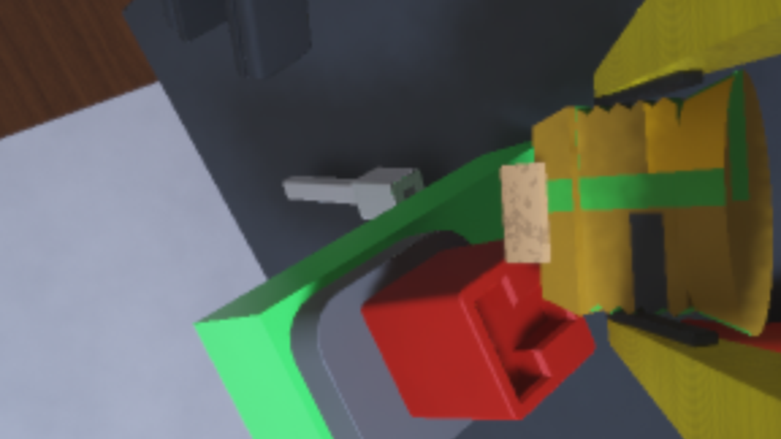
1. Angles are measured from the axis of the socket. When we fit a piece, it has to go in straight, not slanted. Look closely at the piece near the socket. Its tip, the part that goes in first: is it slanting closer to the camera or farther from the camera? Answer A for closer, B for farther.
A

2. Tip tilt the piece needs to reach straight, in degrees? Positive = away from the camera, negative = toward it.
+4.4°

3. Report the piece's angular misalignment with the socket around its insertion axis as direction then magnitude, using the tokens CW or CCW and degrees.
CW 21.0

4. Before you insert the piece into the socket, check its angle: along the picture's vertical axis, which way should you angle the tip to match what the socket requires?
Down

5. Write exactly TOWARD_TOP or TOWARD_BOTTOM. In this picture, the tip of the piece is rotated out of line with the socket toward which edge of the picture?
TOWARD_TOP

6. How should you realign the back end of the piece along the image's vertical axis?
Tilt it up

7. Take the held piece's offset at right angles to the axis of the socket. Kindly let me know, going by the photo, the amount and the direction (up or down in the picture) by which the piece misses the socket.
Up, 23 mm

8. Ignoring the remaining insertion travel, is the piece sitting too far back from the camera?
Yes.

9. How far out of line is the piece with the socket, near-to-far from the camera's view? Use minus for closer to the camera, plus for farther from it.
+2 mm

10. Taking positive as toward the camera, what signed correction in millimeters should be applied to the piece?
+2 mm
